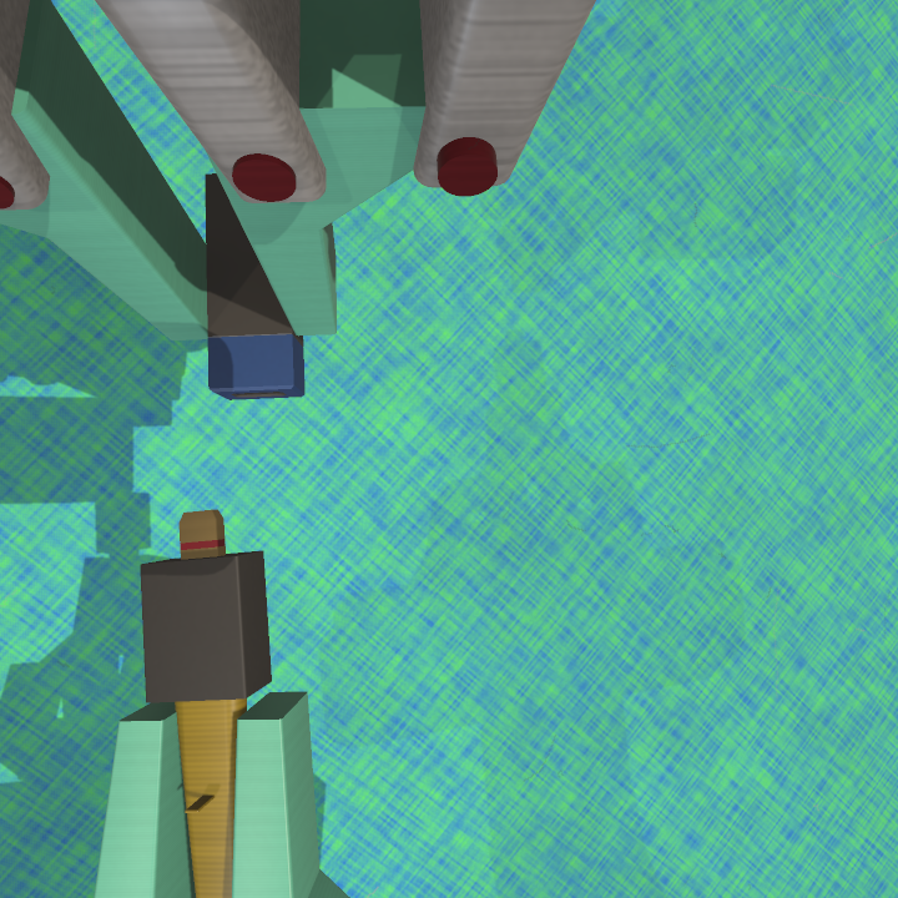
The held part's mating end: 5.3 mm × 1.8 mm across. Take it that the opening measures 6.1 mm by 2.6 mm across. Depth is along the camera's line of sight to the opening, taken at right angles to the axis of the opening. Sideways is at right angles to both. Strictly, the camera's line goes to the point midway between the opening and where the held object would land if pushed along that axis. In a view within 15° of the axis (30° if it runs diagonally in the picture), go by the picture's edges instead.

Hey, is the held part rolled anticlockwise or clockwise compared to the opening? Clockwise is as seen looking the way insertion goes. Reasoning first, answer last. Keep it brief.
Across its tip, its midline runs from [186, 512] to [215, 509]
Matched to the opening, that would run from [184, 512] to [217, 509]
So it's rolled about 13° anticlockwise
Final answer: anticlockwise
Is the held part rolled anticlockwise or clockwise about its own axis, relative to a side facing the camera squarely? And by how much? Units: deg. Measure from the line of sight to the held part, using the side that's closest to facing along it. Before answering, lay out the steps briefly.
Across its tip, its midline runs from [186, 512] to [215, 509]
Square to the camera, that would run from [183, 512] to [218, 509]
So it's rolled about 33° anticlockwise
Final answer: 33° anticlockwise
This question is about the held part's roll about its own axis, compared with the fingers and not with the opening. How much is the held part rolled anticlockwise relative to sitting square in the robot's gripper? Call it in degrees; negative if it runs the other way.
+9
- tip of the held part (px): [200, 510]
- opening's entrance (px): [259, 394]
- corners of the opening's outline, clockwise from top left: [232, 394], [280, 392], [285, 395], [238, 397]
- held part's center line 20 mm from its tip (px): [209, 670]
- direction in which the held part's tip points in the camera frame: [-0.10, -0.99, 0.10]
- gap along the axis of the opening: 14.8 mm
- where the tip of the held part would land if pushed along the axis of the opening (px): [199, 397]
